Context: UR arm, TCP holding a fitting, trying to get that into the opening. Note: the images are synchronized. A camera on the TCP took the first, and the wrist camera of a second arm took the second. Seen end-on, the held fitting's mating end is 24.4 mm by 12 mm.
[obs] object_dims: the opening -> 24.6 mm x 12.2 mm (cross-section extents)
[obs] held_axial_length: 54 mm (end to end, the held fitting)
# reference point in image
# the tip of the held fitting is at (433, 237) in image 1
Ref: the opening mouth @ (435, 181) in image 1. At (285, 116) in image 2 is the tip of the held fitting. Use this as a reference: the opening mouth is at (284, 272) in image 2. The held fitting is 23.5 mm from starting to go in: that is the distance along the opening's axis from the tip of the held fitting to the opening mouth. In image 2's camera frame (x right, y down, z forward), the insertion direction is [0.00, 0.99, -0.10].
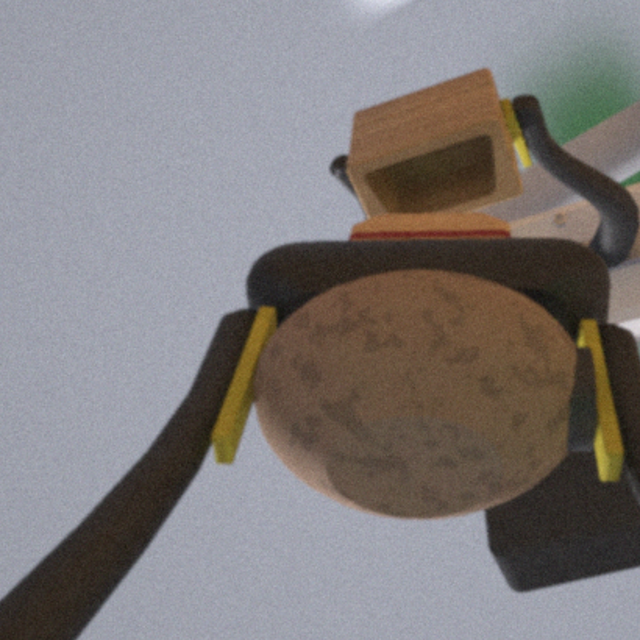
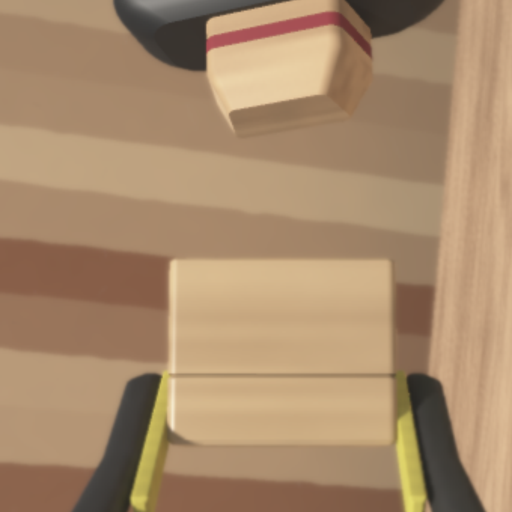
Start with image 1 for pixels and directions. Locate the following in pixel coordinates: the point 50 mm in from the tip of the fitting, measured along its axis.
(416, 444)
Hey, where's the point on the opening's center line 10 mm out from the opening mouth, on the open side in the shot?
(437, 209)
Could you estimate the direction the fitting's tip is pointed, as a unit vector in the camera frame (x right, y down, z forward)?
[0.03, -0.54, 0.84]
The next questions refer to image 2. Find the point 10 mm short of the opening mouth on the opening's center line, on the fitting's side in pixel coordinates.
(284, 201)
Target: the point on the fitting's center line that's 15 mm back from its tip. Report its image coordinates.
(282, 22)
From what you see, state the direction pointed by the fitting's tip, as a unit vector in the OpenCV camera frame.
[0.03, 0.98, -0.19]
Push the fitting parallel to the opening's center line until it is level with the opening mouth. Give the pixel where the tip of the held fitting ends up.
(284, 276)
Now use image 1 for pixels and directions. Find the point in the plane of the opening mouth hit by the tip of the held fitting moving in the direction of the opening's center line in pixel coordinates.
(430, 169)
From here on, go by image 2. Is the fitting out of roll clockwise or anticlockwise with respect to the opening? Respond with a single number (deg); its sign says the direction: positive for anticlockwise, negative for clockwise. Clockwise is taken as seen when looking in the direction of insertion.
-17
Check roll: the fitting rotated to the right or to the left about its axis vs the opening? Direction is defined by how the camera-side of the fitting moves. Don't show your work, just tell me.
Left
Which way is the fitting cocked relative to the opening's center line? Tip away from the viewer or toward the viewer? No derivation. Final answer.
Toward
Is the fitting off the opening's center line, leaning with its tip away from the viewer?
No
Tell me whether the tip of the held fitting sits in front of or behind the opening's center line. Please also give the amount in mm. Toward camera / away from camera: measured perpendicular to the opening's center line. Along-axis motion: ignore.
Behind, 2.8 mm
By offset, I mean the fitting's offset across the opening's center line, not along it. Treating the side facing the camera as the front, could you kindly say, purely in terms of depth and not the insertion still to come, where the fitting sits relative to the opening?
Behind it
